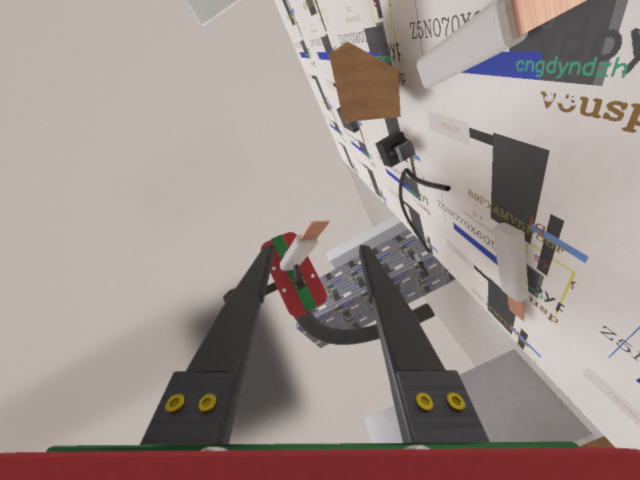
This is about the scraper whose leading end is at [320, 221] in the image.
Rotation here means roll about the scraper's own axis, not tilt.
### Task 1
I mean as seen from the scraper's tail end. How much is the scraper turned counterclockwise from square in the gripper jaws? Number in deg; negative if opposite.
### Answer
+15

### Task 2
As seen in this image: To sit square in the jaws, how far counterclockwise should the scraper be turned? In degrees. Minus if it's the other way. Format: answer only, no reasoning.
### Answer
+15

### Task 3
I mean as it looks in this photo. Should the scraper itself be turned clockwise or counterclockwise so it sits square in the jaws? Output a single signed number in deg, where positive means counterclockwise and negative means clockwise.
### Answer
+15

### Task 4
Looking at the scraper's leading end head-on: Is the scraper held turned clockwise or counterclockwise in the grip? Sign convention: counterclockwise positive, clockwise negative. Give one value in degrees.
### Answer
-15
